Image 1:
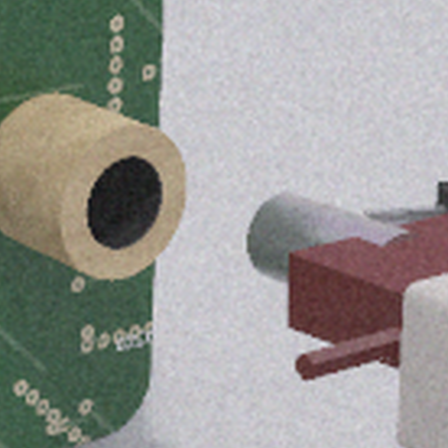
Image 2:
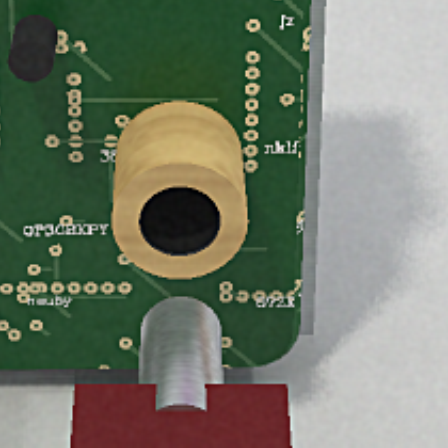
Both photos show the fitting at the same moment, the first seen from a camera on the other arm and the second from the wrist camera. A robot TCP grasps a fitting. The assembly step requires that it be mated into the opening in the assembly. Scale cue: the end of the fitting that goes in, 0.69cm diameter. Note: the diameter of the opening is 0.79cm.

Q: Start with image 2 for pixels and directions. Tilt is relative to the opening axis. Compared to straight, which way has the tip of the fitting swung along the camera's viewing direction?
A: Away from the camera
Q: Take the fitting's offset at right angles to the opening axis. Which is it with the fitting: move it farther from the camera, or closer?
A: Move it farther from the camera, 3 mm.
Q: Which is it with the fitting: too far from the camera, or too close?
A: Too close to the camera, 3 mm.
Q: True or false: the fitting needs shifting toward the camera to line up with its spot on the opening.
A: False
